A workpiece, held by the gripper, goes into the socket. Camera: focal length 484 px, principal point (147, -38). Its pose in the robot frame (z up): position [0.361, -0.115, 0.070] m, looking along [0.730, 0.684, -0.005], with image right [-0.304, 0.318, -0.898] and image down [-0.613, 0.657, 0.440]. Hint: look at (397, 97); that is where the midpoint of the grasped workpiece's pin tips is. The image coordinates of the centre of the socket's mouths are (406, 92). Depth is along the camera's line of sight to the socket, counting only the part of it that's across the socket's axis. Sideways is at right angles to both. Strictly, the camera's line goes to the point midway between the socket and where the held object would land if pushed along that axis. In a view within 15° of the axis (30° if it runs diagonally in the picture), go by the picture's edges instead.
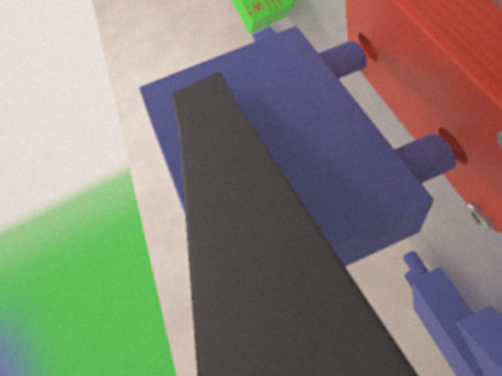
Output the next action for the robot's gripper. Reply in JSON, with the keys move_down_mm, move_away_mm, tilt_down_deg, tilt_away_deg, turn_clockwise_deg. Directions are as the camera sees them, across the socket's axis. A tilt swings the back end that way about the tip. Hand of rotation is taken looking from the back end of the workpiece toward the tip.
{"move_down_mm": -0.1, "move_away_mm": 0.1, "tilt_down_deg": 3, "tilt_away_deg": 9, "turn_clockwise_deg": 2}
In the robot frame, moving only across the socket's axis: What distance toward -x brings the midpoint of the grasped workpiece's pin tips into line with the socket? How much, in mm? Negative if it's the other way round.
-0.2
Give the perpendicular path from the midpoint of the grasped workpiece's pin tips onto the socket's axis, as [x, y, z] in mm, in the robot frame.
[0.2, 0.0, 0.0]
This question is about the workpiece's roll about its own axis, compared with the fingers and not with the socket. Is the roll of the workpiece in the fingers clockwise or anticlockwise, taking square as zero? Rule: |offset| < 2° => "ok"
clockwise
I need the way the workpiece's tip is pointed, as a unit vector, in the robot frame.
[0.01, 0.16, -0.99]
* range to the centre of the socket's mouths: 14.7 cm
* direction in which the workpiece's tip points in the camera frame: [0.93, -0.33, 0.12]
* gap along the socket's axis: 2.9 mm
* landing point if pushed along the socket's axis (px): (406, 92)
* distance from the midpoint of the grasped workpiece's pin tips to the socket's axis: 0.2 mm
